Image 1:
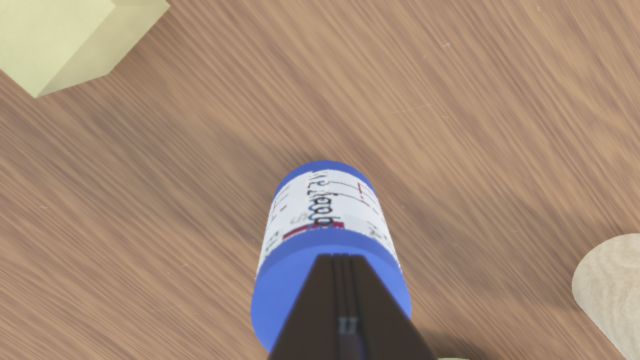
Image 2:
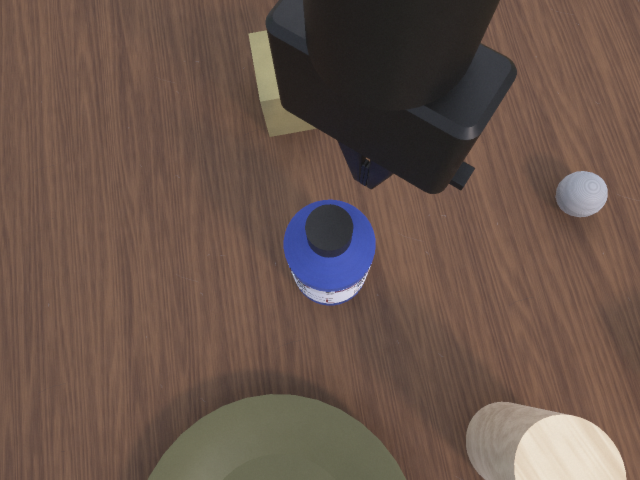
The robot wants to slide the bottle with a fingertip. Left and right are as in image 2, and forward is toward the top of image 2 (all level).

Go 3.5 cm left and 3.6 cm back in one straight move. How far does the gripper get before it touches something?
About 2.4 cm
